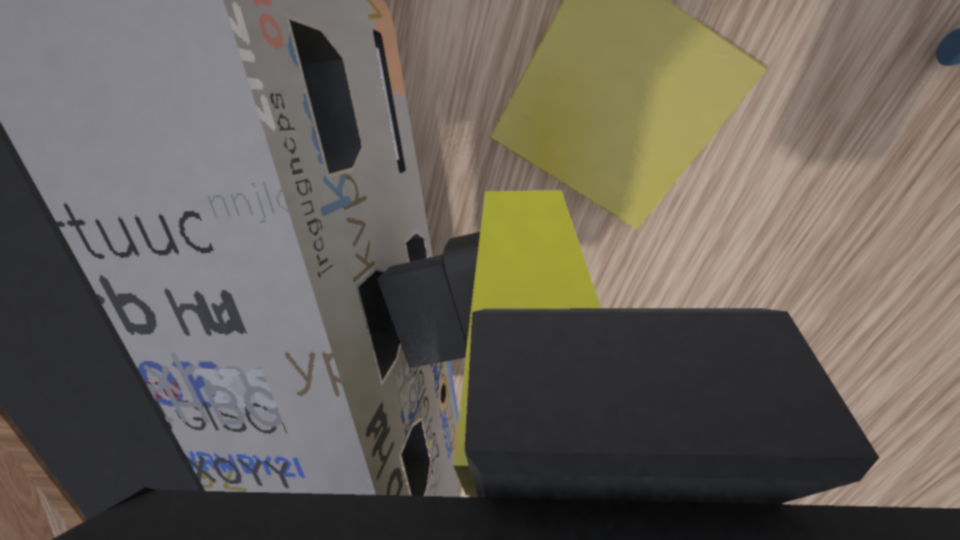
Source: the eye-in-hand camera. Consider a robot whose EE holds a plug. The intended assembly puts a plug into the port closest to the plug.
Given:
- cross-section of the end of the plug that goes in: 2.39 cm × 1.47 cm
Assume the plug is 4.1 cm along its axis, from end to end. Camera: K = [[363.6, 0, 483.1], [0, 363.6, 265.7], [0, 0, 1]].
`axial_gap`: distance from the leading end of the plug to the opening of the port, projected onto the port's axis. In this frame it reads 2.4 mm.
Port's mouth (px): x=384, y=319
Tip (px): x=401, y=311
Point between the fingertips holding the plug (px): x=519, y=259
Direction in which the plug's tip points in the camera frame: [-0.97, 0.21, 0.14]
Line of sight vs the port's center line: 64°
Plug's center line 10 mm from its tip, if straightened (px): x=439, y=311
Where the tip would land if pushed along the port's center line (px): x=392, y=312
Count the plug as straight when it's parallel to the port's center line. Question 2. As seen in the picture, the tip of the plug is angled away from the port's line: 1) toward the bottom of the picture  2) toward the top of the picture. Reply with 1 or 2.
1
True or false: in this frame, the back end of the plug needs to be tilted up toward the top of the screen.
False
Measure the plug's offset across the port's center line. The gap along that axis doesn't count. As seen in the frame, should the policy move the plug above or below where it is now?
Below
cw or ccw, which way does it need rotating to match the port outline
ccw
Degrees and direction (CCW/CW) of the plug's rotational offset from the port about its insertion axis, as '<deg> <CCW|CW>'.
3 CW
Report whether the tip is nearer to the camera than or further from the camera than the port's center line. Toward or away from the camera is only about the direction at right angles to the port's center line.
Further
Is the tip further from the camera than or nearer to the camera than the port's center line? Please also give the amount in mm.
4.8 mm further
